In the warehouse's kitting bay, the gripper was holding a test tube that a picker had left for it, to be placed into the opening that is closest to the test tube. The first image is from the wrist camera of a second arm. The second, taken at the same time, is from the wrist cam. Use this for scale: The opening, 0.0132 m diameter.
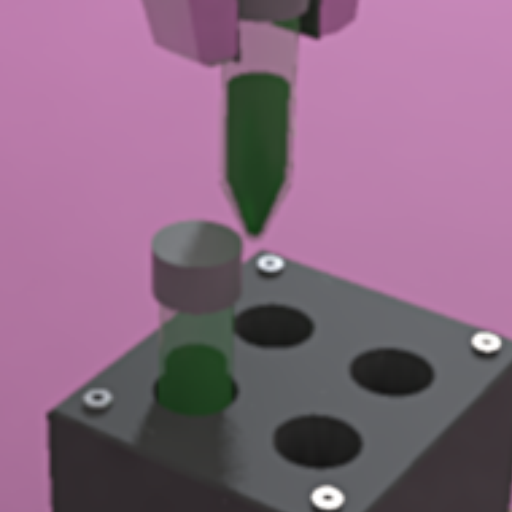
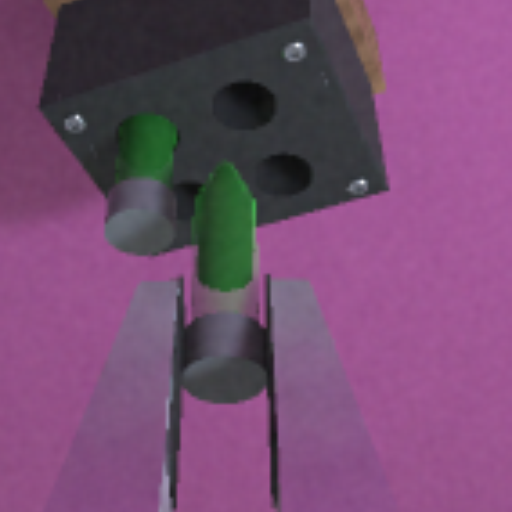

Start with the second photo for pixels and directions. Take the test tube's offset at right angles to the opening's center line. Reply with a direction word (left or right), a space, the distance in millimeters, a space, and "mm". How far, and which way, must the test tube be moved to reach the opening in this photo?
right 3.9 mm
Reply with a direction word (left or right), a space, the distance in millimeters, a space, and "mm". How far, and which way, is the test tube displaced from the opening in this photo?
left 3.9 mm
